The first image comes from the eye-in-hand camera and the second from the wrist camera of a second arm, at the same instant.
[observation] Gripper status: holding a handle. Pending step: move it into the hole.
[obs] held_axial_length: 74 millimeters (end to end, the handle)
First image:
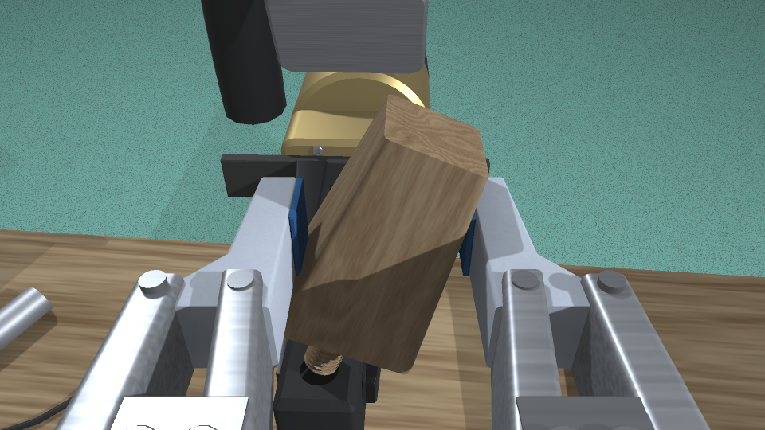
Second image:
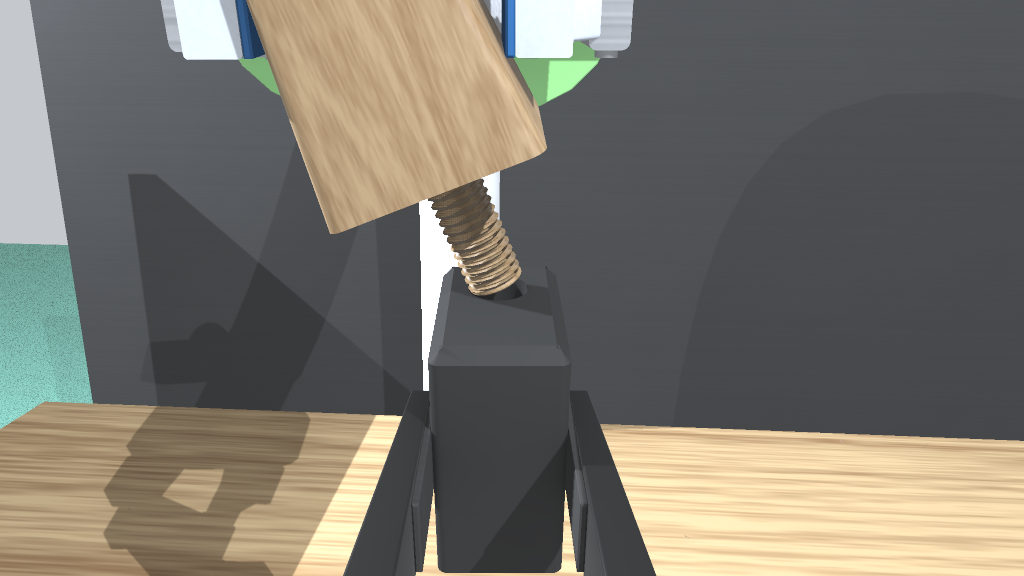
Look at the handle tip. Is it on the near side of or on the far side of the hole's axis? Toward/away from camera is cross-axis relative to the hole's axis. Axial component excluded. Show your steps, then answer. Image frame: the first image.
The first image: leading end at (320, 361), hole at (319, 369)
The second image: leading end at (496, 281), hole at (498, 287)
Let g be the gap along the axis, d the offset away from the first image's camera, and s the offset to the right in the first image
s ≈ 0.6 mm
In the first image it looks 2.1 mm out along the axis: 0.64 g + 0.77 d = 2.1
In the second image it looks 1.1 mm out along the axis: 0.91 g - 0.41 d - 0.08 s = 1.1
Solving: g = 1.8 mm, d = 1.2 mm
So: far side
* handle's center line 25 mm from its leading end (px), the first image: (352, 298)
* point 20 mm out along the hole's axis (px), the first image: (314, 317)
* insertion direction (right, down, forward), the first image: [0.00, 0.81, 0.59]
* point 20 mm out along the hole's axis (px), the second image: (498, 178)
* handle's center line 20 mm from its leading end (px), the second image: (450, 178)
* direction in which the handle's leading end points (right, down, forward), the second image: [0.37, 0.84, 0.40]
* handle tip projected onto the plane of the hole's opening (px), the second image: (496, 290)
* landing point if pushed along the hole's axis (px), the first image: (321, 365)

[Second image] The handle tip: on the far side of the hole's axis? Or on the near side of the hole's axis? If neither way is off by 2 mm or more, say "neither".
neither

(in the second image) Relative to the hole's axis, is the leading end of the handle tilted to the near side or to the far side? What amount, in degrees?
1° to the far side

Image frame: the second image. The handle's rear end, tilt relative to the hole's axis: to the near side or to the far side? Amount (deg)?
1° to the near side
